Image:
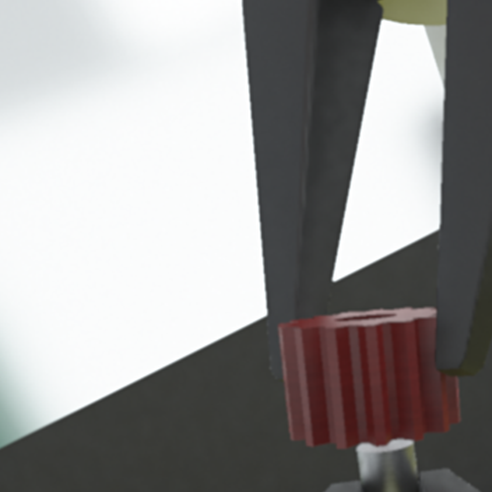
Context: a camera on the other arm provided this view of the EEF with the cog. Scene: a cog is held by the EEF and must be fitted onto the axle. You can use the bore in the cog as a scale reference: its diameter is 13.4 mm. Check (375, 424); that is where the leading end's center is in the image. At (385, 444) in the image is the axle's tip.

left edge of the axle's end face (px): (357, 448)
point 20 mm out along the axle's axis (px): (373, 354)
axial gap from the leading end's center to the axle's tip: 5.2 mm
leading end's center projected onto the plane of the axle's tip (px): (378, 447)
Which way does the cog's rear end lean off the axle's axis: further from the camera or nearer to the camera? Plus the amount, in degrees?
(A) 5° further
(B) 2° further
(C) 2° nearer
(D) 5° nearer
C
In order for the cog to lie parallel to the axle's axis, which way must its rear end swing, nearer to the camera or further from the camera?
further
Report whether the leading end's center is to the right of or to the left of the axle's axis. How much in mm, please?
left, 1.6 mm
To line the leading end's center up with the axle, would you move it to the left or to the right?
right
